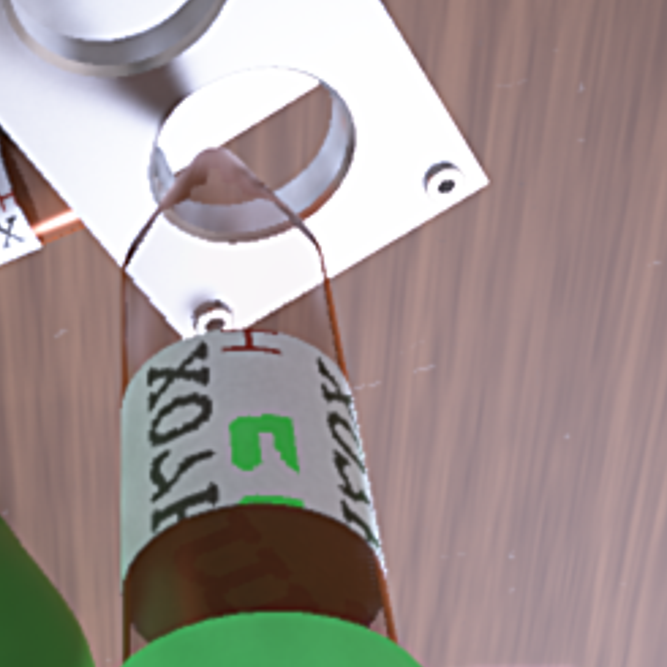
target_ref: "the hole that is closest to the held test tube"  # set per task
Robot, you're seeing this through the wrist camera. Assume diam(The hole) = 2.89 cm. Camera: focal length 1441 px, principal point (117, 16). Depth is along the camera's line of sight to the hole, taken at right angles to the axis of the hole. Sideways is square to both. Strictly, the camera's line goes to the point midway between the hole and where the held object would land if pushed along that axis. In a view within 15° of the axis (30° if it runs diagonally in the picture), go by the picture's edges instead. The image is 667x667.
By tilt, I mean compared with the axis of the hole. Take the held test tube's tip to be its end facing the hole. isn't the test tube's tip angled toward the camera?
no
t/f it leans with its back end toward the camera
true
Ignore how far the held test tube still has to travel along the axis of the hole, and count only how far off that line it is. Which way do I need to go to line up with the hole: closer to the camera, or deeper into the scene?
Deeper into the scene.
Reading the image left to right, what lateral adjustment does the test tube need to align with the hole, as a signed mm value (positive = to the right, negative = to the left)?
+6 mm
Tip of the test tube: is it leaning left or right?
Right.
